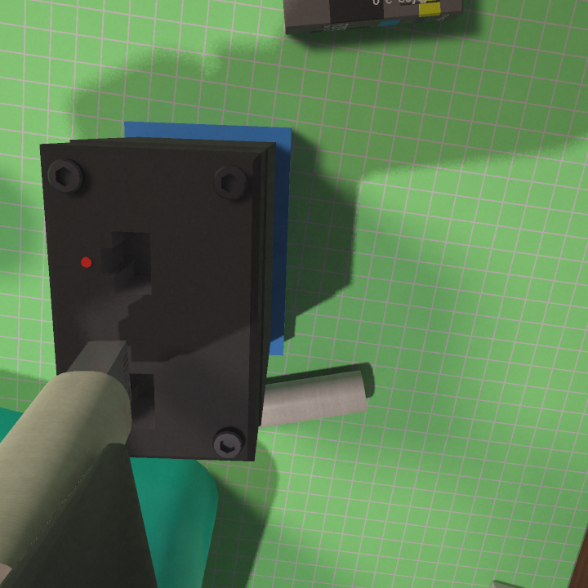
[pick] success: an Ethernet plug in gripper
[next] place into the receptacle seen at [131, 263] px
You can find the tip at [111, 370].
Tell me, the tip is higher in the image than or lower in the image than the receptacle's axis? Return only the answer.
lower
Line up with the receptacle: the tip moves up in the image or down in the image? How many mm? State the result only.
17.1 mm up
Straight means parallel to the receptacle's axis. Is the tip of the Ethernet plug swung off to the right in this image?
No.
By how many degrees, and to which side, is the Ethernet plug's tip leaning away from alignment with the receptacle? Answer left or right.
3.0 degrees, left
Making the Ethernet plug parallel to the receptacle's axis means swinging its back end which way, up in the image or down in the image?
up
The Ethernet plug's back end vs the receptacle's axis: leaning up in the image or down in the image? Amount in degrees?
2.0 deg down
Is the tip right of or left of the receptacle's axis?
left
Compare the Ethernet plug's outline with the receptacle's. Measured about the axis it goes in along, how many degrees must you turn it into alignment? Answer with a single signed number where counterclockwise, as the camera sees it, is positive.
-2.2 degrees
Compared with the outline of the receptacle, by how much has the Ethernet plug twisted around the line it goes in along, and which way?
Anticlockwise, 2.2°.
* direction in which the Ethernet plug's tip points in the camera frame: [-0.05, -0.30, 0.95]
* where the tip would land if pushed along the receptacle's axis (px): [128, 346]
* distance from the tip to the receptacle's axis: 17.2 mm
